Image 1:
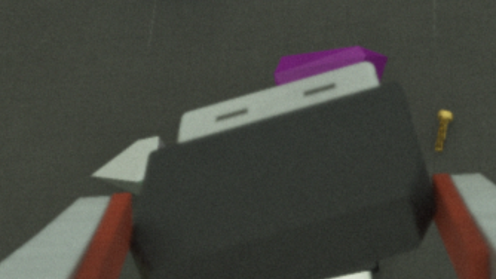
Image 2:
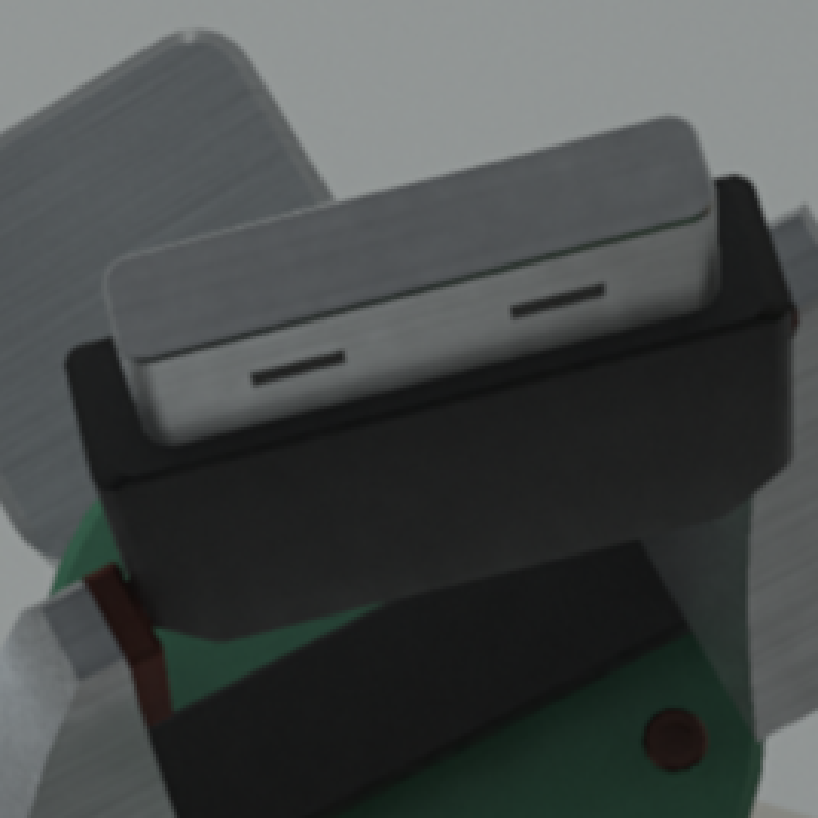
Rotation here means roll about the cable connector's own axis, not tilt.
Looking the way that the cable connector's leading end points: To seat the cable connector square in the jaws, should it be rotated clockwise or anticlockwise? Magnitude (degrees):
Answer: 15° clockwise
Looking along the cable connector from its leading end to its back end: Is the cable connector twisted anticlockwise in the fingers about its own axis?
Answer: No
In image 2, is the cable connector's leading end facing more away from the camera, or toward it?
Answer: Toward
